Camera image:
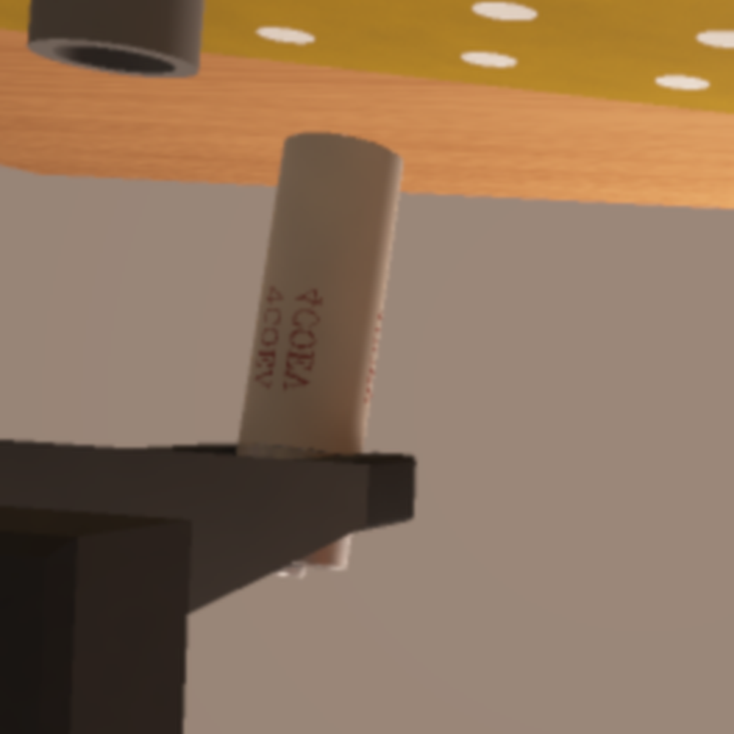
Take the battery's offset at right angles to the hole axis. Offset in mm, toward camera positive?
20.5 mm
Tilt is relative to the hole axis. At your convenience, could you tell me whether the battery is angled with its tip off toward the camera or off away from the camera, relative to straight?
Away
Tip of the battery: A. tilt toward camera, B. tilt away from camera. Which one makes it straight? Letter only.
A
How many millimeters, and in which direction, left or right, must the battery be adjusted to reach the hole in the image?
28.1 mm, left
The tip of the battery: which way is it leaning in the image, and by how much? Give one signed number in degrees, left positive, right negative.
-4°
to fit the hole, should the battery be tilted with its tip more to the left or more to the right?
left
